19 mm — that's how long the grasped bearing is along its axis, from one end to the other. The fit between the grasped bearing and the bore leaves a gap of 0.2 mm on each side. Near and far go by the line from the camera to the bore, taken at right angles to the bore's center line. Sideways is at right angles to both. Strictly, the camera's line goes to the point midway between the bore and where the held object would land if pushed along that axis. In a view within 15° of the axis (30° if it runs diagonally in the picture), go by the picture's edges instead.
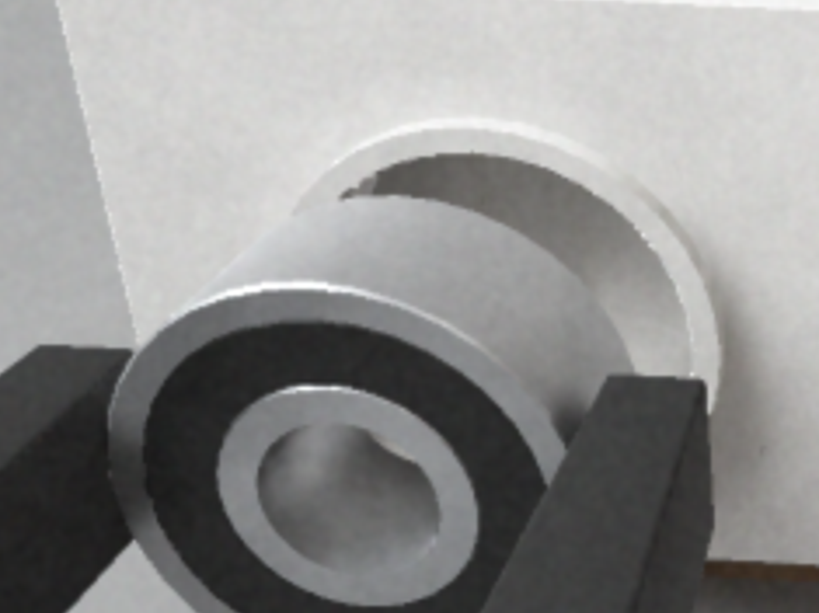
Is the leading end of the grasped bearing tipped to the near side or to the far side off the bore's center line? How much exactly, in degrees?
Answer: 0.4 degrees to the near side

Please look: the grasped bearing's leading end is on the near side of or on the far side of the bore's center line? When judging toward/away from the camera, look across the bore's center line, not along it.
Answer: near side
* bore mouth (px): x=495, y=338
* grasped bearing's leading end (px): x=427, y=395
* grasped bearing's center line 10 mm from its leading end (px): x=387, y=449
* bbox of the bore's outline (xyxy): [298, 156, 690, 502]
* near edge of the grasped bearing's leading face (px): x=534, y=242
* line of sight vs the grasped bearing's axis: 36.9 degrees
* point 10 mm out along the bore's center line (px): x=464, y=383
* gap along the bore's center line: 19.2 mm
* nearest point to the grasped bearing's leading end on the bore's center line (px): x=432, y=429
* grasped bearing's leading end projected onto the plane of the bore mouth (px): x=491, y=307
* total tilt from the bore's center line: 0.6 degrees
